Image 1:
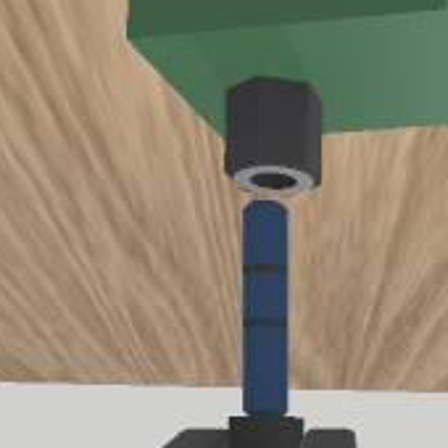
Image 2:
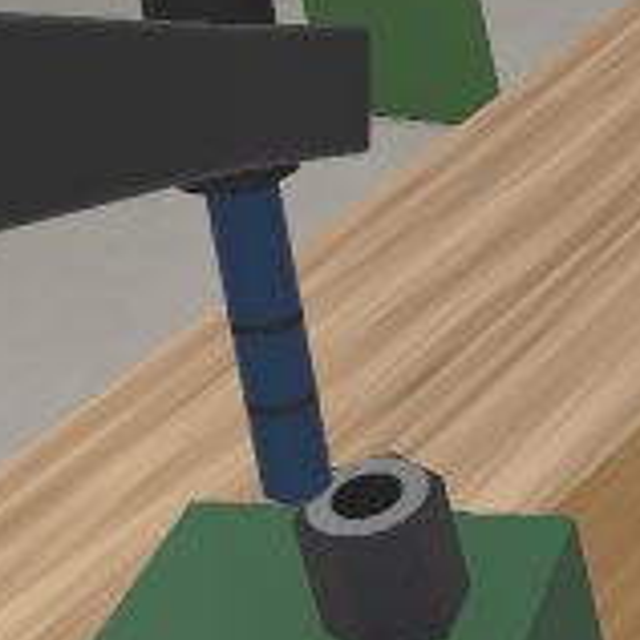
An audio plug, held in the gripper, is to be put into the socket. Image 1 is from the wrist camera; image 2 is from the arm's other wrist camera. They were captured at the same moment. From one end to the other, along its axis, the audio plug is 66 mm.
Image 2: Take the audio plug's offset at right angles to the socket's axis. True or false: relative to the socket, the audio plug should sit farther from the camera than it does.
True
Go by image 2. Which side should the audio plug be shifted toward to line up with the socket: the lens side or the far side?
the far side
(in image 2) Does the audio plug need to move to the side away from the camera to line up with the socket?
Yes
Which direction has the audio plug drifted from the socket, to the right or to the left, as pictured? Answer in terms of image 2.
It has drifted to the left.
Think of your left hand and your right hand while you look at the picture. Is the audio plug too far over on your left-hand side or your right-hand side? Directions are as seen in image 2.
It's too far over on the left-hand side.
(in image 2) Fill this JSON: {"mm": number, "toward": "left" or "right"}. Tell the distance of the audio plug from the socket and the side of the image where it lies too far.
{"mm": 5.7, "toward": "left"}
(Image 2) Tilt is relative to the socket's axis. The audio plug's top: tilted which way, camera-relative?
Away from the camera.
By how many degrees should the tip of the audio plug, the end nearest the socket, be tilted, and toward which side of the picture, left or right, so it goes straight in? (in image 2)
5° to the right
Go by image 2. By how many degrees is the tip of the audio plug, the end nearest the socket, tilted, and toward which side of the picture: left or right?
5° to the left
